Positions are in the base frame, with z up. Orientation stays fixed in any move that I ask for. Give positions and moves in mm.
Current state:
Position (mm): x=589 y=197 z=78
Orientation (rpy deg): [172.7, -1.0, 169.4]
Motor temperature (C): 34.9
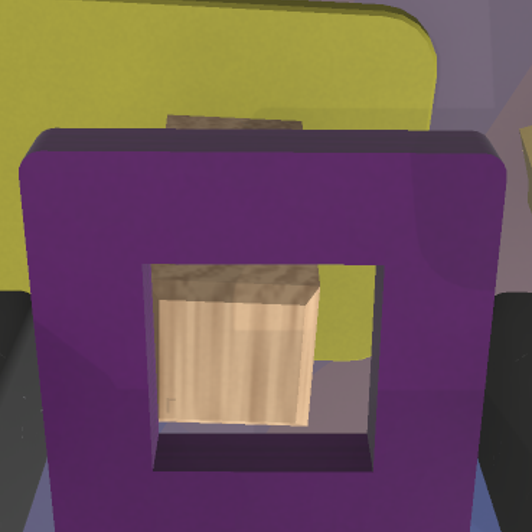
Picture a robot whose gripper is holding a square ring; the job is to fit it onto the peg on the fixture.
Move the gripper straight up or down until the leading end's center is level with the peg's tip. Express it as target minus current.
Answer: x=0 y=0 z=-18
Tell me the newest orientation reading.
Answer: [172.7, -1.0, 169.4]
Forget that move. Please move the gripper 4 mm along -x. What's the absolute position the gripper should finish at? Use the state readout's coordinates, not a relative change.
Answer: x=585 y=197 z=78
